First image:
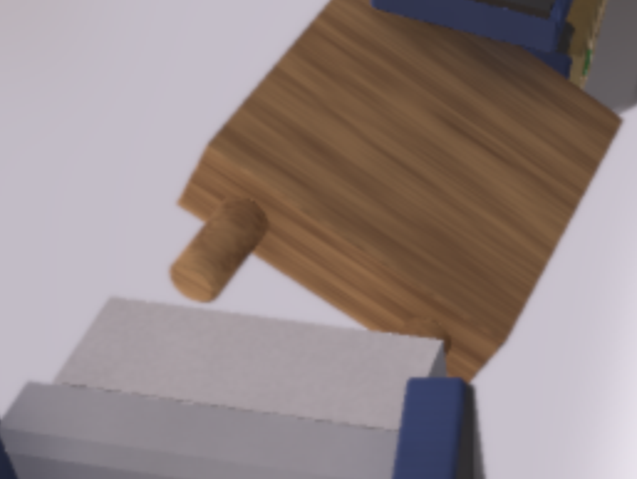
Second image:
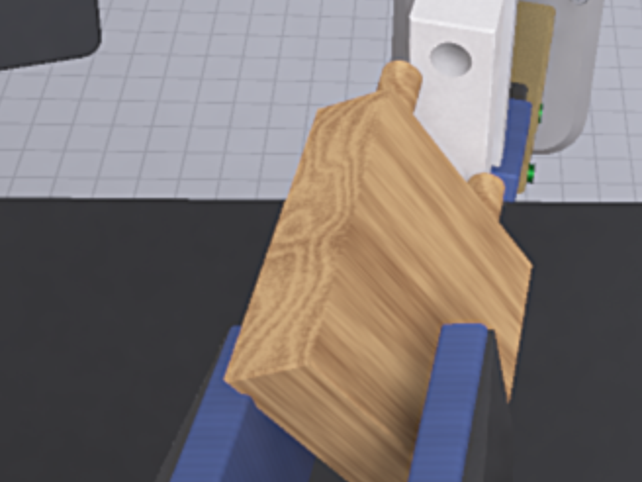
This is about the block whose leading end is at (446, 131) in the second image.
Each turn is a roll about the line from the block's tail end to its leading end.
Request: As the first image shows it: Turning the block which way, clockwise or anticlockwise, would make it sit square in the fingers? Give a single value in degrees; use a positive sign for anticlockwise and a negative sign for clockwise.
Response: 21

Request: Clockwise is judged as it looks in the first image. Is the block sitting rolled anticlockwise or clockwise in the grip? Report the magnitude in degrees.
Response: Clockwise, 21 degrees
